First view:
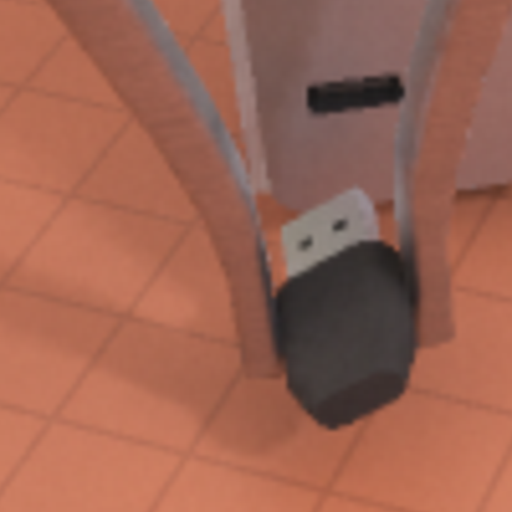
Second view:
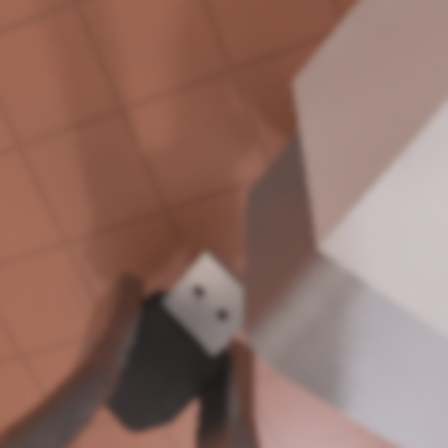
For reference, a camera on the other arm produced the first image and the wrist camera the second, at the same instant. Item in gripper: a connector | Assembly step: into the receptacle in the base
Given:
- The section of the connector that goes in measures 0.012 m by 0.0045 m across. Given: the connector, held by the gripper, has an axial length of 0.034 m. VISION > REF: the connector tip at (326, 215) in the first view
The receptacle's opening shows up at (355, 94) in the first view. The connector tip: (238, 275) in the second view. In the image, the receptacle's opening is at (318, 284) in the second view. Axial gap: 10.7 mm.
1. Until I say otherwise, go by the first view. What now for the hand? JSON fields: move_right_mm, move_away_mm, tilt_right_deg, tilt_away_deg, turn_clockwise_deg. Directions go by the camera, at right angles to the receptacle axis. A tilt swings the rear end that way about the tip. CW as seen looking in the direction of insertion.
{"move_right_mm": 6.7, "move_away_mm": -10.7, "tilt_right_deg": 0, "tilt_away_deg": 0, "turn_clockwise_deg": 26}
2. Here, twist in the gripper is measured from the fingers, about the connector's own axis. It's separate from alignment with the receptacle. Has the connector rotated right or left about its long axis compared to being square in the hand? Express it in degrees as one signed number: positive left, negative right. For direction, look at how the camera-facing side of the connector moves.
+26
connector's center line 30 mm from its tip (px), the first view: (355, 378)
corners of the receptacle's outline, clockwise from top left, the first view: (305, 86), (401, 72), (404, 102), (309, 116)
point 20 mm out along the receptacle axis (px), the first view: (375, 193)
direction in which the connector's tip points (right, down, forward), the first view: [-0.23, -0.64, 0.73]
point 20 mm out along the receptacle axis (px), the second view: (231, 375)
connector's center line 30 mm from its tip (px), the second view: (129, 394)
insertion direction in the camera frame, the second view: [0.62, -0.77, -0.17]
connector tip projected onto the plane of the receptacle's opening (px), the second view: (282, 227)
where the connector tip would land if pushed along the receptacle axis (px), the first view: (317, 163)
